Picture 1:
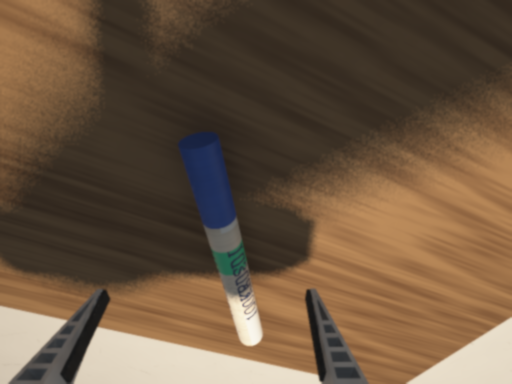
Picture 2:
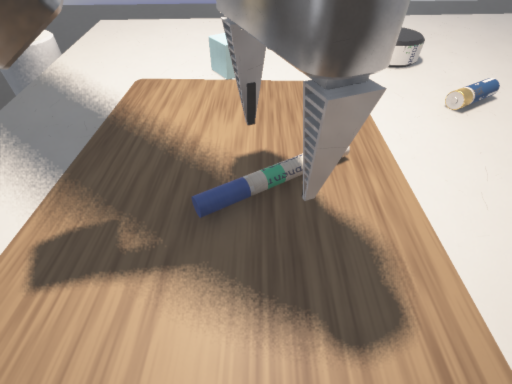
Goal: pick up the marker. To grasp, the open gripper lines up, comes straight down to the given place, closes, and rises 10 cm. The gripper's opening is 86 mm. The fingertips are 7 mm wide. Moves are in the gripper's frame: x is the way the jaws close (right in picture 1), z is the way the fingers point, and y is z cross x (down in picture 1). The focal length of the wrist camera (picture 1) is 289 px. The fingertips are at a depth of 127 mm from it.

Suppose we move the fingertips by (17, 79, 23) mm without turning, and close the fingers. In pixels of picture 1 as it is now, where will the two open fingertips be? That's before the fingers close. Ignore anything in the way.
(182, 340) and (313, 339)

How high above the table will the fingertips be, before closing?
12 mm

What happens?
It slips out of the fingers as they lift.

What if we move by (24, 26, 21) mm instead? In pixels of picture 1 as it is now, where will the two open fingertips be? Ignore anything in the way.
(180, 290) and (337, 290)

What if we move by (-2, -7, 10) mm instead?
(108, 265) and (298, 265)
